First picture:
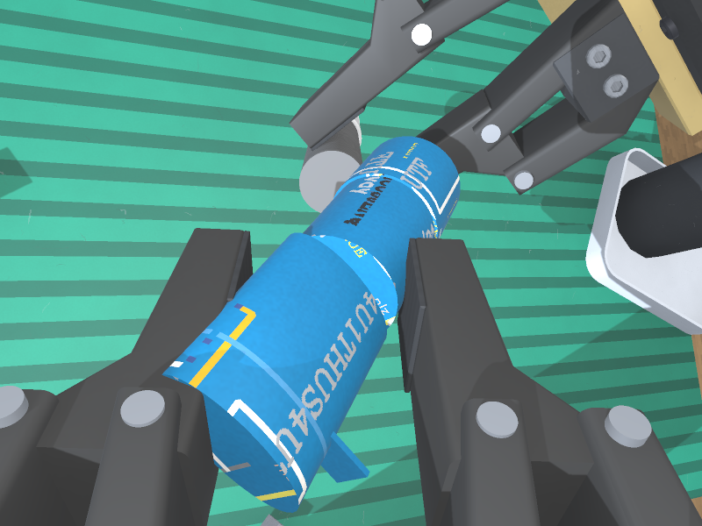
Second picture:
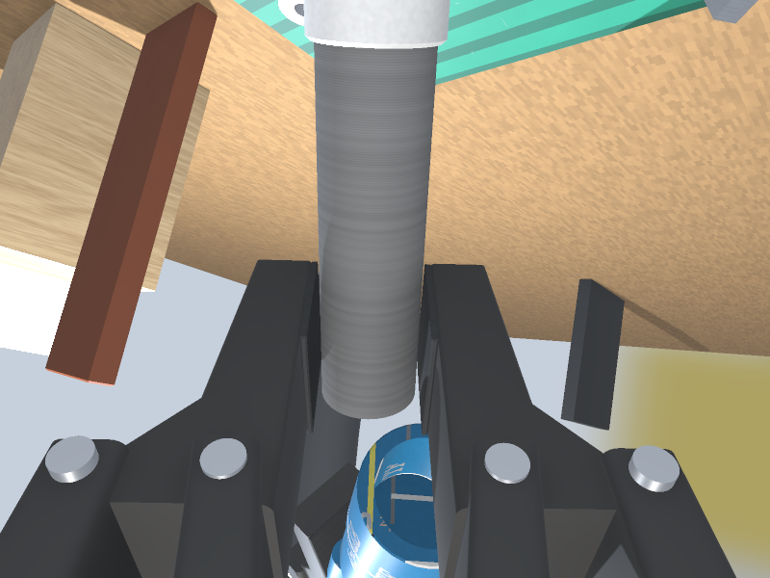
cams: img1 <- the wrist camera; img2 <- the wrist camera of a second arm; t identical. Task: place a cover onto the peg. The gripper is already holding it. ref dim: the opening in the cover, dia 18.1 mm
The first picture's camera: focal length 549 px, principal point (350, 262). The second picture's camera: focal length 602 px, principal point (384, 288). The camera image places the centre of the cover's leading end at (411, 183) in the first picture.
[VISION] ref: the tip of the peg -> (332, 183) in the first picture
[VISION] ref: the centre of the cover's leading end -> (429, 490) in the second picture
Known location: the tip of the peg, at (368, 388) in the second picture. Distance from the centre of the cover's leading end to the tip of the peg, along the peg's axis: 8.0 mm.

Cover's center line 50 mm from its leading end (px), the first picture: (324, 308)
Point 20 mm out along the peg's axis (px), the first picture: (331, 208)
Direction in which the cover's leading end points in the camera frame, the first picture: [0.38, -0.54, 0.76]
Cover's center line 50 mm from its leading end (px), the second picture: (386, 562)
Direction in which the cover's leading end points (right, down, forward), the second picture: [0.14, -0.59, -0.79]
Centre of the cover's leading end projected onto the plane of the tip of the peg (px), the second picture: (432, 453)
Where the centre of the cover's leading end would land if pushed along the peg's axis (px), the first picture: (407, 174)

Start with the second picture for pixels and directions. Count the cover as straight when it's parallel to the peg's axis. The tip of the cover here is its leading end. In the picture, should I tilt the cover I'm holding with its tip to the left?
Yes

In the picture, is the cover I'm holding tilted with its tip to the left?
No

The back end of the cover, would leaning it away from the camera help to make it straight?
No

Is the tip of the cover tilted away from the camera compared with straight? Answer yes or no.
no

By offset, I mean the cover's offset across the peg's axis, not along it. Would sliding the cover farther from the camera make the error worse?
No

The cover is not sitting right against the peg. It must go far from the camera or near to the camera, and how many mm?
Far from the camera, by 15.5 mm.

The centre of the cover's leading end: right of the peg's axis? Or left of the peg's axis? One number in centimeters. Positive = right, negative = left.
1.12
